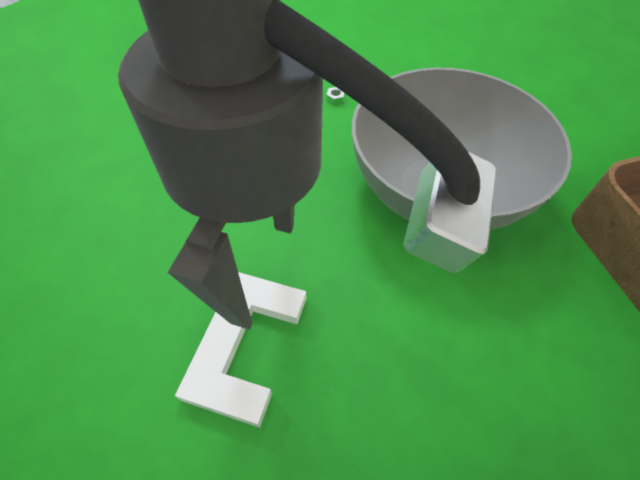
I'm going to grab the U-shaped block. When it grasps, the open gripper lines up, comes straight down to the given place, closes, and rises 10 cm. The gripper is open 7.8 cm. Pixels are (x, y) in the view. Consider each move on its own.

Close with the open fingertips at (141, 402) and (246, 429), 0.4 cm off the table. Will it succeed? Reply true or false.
false

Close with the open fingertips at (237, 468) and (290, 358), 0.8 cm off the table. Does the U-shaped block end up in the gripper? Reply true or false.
true

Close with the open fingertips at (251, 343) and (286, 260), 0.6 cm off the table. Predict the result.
It's held firmly, and lifts cleanly.
